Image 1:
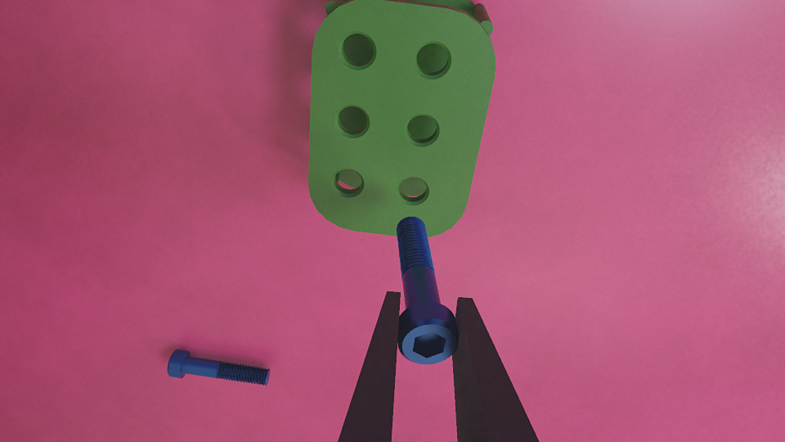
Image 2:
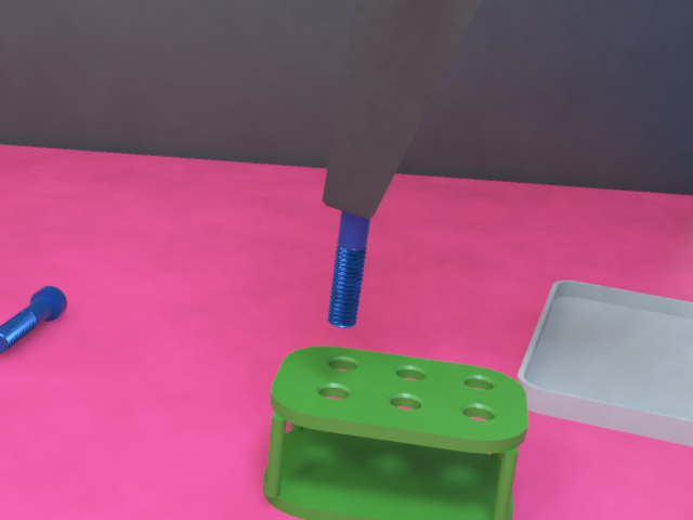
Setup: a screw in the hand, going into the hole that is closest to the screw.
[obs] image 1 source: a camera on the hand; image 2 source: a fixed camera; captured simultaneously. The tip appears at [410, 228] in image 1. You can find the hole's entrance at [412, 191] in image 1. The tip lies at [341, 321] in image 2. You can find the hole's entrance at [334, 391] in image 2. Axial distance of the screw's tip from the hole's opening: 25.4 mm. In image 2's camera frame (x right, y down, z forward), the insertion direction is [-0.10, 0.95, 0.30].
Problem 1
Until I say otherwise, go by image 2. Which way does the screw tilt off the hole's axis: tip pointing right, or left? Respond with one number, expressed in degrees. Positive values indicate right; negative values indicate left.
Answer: -1
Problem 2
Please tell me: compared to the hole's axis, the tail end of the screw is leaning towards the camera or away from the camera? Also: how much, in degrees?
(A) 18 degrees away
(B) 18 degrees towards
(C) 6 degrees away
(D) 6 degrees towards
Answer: D
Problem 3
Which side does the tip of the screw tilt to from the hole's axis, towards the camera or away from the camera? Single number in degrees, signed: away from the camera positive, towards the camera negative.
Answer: 6
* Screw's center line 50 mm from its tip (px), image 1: [427, 331]
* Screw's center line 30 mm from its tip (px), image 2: [352, 239]
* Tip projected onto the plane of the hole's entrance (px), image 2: [334, 391]
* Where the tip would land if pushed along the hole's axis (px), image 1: [412, 191]
